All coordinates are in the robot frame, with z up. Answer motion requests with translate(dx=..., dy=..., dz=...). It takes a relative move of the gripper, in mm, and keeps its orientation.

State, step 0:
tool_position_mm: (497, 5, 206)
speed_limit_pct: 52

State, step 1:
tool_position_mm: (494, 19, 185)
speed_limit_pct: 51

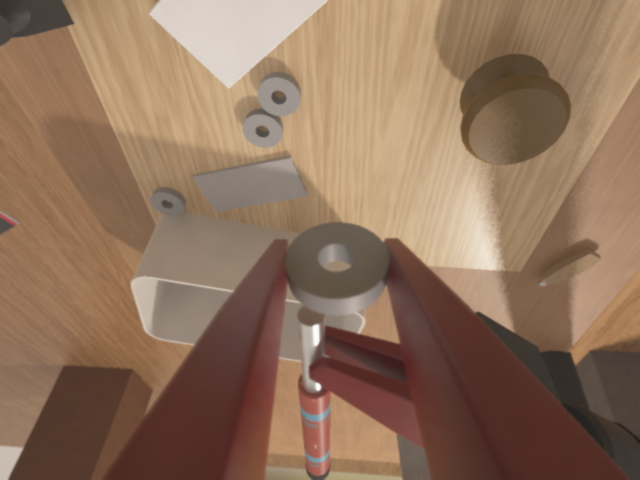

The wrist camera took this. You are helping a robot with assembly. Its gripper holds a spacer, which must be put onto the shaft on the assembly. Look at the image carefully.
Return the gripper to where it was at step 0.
translate(dx=3, dy=-14, dz=21)
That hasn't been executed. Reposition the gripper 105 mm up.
translate(dx=0, dy=0, dz=105)
